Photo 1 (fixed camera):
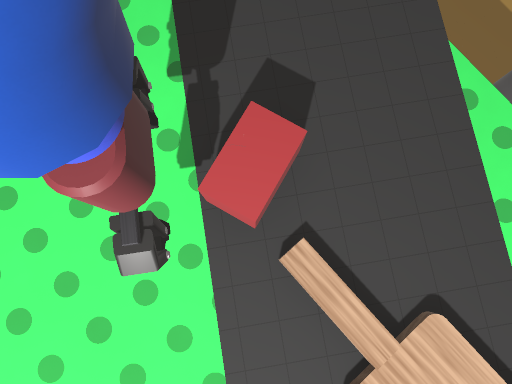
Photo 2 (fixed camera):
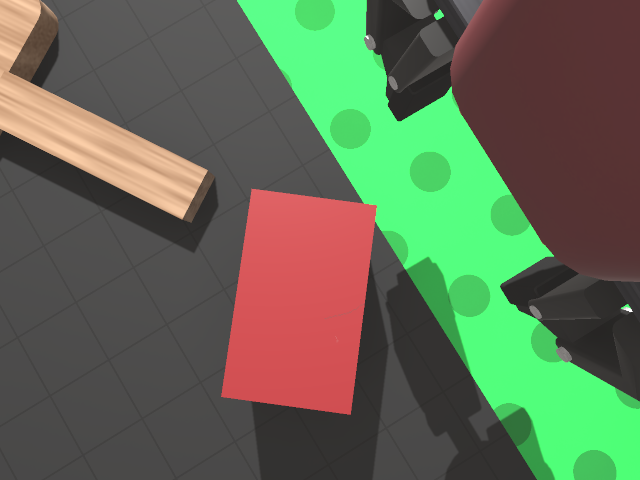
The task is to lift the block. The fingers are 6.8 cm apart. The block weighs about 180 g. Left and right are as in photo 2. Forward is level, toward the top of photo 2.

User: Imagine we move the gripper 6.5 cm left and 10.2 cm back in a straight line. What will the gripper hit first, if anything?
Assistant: Nothing
